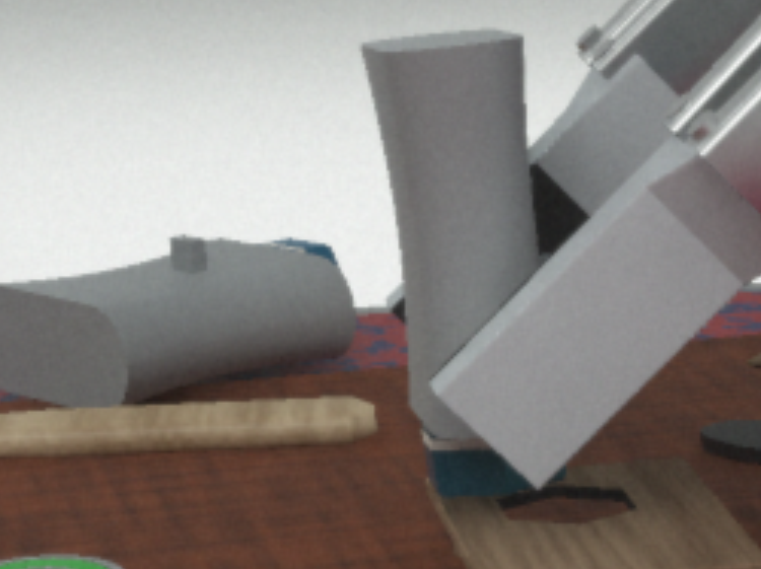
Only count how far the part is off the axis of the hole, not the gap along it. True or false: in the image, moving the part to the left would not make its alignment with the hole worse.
False
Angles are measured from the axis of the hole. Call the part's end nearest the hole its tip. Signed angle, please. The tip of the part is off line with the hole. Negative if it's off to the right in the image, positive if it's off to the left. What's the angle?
-4.6°
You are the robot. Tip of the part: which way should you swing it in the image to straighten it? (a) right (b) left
b
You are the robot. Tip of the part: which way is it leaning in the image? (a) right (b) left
a
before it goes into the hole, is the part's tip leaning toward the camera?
yes
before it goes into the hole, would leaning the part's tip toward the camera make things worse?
yes
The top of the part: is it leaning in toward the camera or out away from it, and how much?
Out away from the camera, 5.0 degrees
